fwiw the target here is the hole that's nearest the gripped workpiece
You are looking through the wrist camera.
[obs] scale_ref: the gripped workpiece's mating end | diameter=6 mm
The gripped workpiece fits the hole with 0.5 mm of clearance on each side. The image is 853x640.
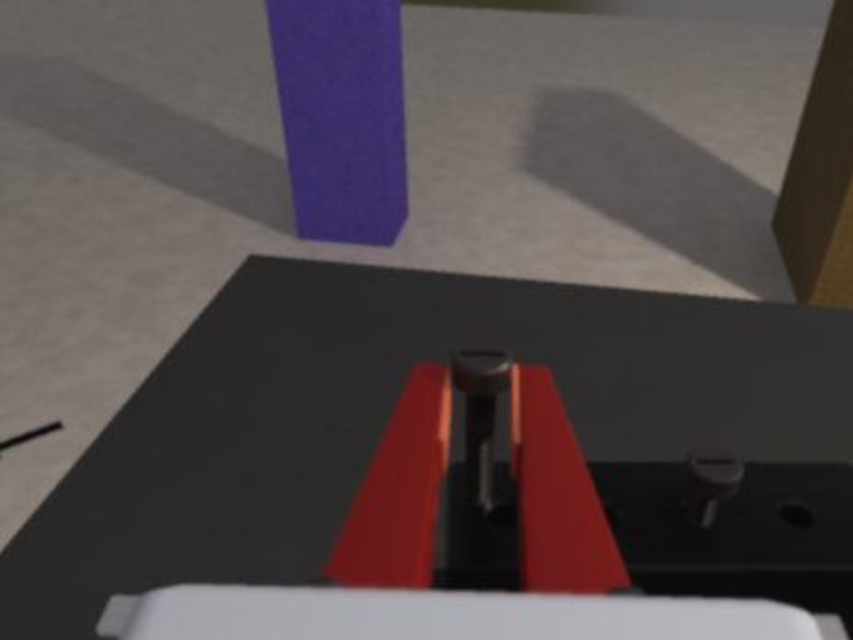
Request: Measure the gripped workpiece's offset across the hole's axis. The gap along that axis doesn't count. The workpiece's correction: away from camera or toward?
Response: Toward the camera.
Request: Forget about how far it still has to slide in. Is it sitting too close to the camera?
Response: No
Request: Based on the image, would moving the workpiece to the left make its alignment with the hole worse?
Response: Yes
